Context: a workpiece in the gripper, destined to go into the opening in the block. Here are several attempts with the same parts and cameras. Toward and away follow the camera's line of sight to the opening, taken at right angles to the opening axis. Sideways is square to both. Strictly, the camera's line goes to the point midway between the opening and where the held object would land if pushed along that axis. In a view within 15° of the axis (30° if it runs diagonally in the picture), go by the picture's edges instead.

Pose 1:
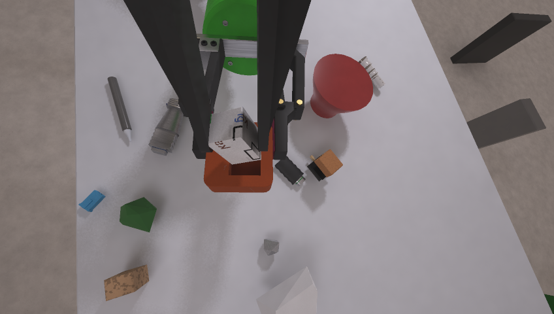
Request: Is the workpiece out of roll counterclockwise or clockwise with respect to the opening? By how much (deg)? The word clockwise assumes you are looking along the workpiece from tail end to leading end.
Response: 2° counterclockwise
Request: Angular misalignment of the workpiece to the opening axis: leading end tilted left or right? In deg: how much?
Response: 20° right
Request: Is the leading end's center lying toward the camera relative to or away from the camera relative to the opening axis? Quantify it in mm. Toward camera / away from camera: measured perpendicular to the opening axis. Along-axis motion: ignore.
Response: 2.8 mm away
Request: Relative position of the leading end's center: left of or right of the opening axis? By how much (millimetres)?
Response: 2.1 mm right
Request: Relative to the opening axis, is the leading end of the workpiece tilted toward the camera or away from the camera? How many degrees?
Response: 7° toward
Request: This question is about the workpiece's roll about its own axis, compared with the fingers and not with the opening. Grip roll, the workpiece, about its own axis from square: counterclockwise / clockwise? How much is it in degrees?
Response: 1° clockwise
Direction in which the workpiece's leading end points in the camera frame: [0.29, 0.37, 0.88]

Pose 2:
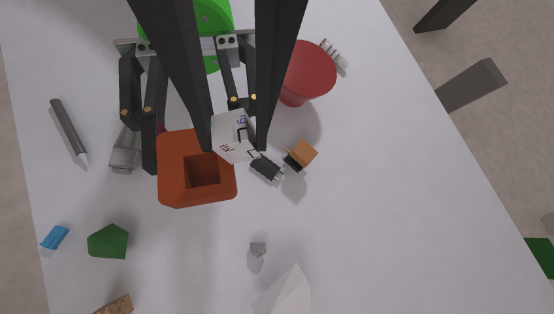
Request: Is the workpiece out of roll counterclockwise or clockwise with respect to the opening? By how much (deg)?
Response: 0°
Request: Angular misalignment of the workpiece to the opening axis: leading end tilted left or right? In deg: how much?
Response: 14° right
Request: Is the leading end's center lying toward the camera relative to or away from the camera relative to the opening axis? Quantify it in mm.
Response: 1.5 mm away
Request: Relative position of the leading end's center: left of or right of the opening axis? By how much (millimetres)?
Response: 28.7 mm right
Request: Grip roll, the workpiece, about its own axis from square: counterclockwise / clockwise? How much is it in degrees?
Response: 8° counterclockwise
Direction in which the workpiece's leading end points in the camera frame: [0.17, 0.28, 0.94]

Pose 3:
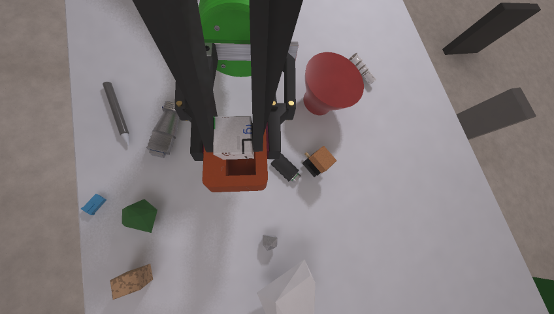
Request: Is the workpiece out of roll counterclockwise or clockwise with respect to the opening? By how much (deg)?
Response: 0°
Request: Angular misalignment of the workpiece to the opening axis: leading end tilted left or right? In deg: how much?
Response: 5° right
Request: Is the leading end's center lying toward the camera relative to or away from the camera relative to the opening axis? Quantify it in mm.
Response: 3.8 mm away
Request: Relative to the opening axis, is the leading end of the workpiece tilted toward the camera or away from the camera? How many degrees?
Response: 13° away
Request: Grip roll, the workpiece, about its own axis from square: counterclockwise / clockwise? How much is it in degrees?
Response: 0°
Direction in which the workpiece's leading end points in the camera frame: [-0.05, 0.08, 1.00]

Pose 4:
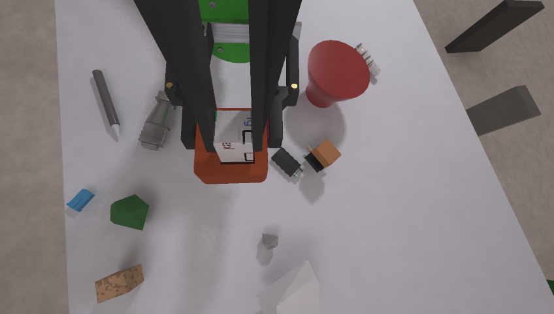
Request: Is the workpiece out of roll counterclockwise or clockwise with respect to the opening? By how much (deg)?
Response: 0°
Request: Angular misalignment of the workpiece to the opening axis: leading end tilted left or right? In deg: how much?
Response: 0°
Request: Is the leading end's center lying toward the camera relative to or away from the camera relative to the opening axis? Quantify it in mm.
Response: 0.0 mm
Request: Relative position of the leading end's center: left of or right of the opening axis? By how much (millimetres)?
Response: 0.0 mm
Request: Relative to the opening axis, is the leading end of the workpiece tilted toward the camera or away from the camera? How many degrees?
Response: 0°
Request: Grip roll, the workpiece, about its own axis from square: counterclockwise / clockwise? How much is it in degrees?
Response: 0°
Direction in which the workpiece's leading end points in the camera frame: [-0.08, 0.32, 0.94]
